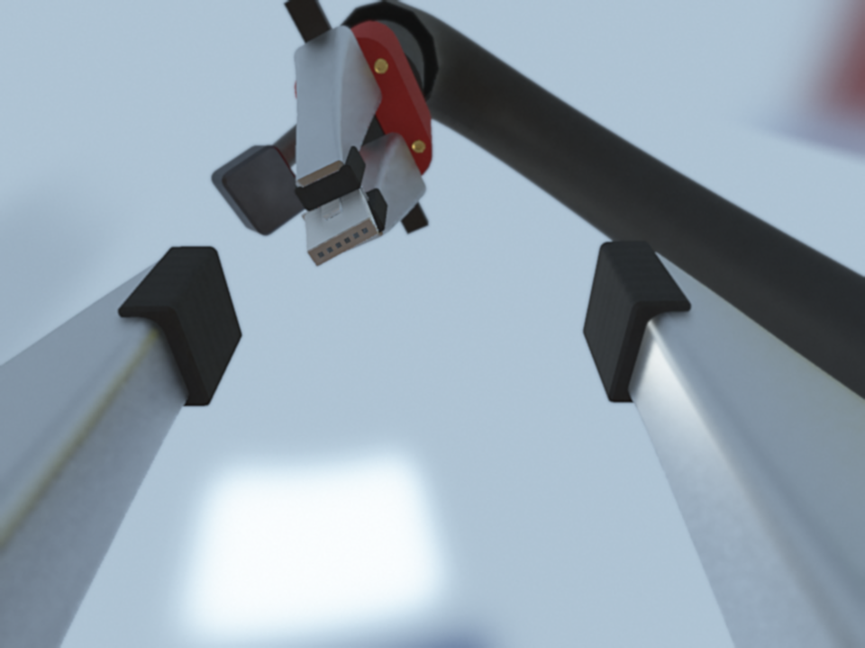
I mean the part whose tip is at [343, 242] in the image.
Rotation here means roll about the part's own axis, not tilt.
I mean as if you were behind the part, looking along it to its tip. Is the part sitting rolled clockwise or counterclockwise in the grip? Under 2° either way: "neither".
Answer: neither
